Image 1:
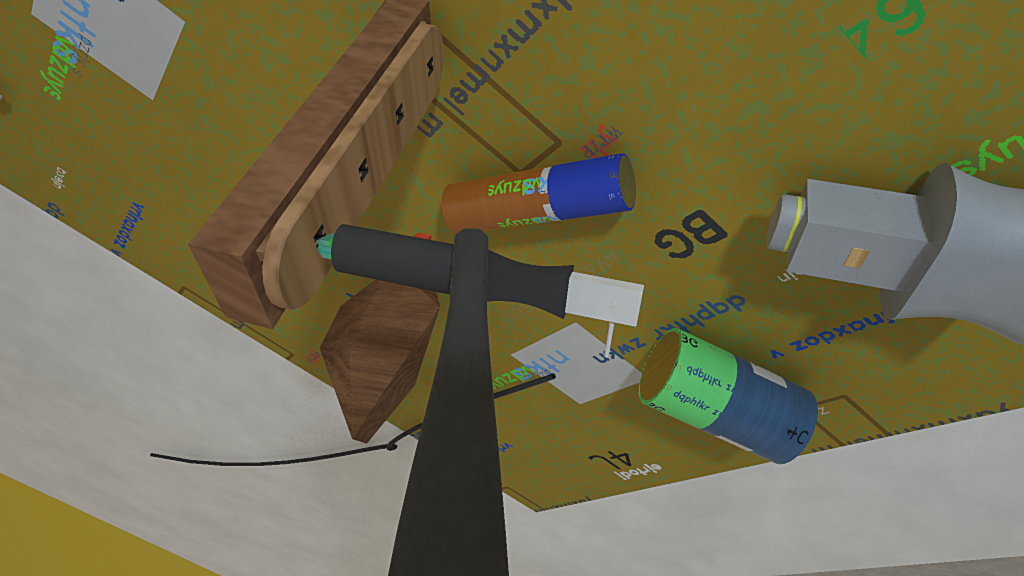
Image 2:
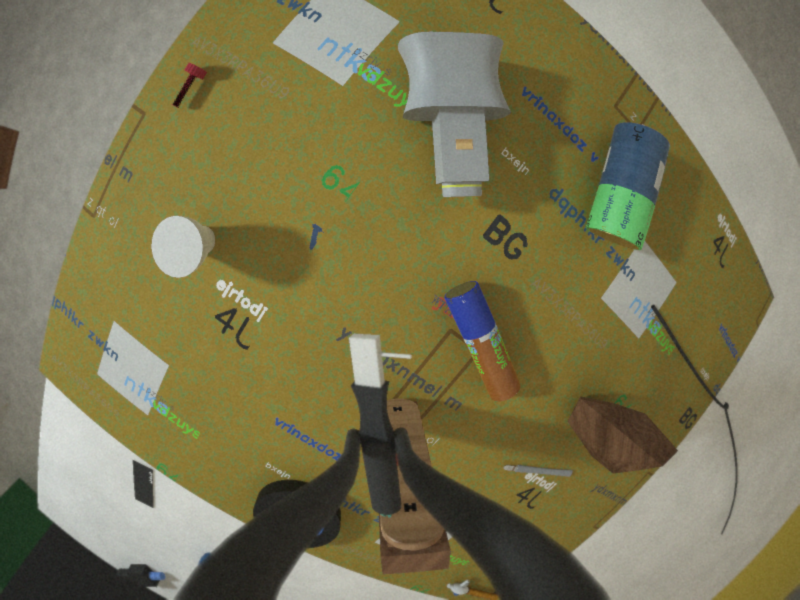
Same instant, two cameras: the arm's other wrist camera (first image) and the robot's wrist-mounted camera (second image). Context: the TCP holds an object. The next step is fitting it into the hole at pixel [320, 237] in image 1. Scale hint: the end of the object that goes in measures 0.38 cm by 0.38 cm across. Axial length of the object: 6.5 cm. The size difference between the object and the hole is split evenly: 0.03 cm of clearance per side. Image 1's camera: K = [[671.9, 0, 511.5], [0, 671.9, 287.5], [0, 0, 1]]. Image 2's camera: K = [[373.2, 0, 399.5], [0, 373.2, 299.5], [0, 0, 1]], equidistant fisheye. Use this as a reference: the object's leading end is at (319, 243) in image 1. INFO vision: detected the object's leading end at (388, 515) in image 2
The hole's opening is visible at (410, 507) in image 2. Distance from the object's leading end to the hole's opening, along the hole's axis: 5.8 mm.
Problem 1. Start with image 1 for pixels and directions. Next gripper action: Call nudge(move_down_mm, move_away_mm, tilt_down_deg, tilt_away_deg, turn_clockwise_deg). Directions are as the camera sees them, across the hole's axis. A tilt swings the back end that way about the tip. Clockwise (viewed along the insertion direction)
nudge(-1.4, 11.7, 1, 2, -24)
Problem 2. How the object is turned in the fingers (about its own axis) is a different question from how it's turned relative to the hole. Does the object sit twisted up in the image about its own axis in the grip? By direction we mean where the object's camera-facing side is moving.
Yes
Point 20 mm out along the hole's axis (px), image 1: (404, 255)
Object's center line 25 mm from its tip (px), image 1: (434, 266)
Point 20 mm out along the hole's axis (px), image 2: (409, 467)
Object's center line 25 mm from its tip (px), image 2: (380, 460)
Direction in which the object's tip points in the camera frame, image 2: [0.08, 0.96, 0.27]
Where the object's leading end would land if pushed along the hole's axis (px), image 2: (388, 525)
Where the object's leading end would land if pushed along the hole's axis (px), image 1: (293, 238)
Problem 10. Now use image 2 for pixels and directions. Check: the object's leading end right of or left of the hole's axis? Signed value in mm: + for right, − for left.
-7.9
